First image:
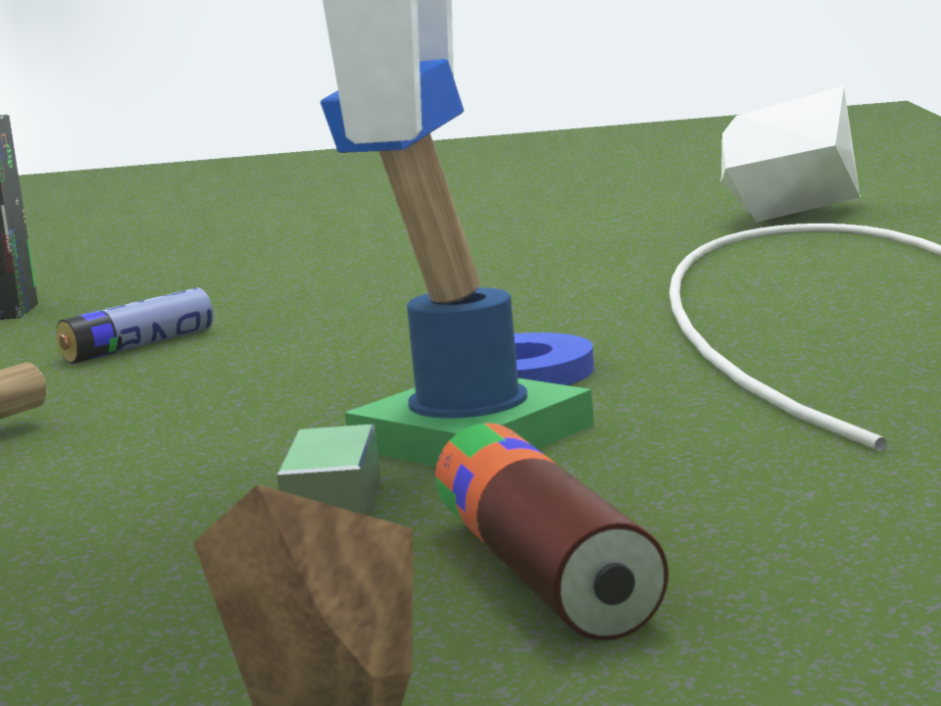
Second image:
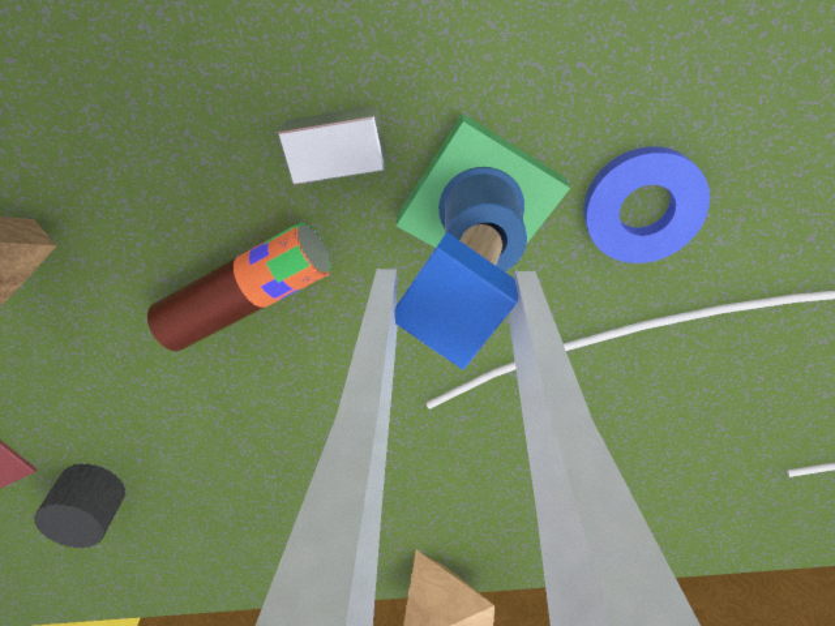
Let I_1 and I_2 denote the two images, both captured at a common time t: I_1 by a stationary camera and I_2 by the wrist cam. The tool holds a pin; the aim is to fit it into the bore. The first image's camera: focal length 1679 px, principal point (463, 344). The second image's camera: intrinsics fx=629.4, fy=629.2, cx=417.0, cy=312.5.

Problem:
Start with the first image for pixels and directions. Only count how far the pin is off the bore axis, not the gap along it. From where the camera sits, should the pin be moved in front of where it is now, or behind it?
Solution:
behind
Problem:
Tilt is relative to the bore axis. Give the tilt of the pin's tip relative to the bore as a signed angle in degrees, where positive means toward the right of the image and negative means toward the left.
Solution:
+13°
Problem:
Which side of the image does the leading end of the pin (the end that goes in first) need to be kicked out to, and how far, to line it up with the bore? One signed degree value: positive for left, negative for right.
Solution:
13°
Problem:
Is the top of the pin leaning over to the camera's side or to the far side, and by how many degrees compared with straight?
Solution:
To the camera's side, 9 degrees.
